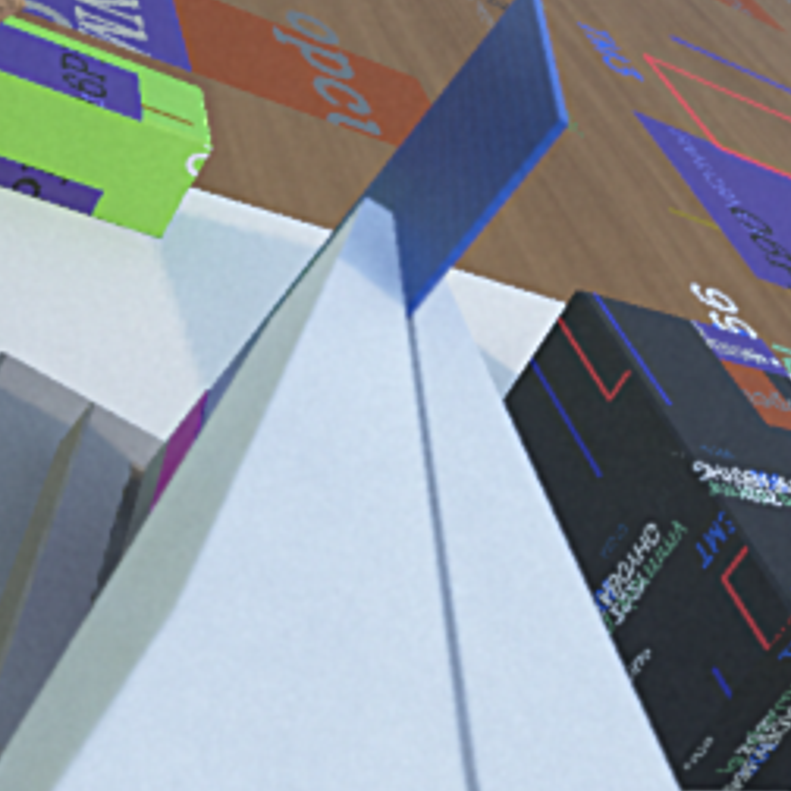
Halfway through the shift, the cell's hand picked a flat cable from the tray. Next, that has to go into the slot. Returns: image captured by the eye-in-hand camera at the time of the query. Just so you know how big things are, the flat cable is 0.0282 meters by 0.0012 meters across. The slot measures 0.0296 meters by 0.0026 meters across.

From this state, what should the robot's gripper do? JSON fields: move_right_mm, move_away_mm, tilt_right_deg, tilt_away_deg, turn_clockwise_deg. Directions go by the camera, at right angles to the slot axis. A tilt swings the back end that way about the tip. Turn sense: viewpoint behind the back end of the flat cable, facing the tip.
{"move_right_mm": -0.2, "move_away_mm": 0.1, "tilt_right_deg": 0, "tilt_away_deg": 0, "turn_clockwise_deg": 0}

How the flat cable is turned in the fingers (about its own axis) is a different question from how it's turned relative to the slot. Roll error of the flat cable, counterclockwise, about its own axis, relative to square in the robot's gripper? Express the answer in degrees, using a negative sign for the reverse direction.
0

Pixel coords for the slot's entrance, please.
[116, 580]

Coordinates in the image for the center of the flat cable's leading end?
[122, 574]

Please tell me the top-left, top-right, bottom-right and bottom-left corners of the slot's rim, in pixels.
[134, 463], [158, 476], [93, 725], [62, 710]

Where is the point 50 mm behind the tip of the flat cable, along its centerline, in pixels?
[488, 116]

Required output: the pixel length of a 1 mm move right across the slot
12.2

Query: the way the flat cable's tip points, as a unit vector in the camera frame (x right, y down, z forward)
[-0.60, 0.76, 0.26]

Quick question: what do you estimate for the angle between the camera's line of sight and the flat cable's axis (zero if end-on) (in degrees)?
52°

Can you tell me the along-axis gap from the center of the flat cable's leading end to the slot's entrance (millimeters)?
0.9 mm

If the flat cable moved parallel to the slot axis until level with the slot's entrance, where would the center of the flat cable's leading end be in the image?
[117, 582]
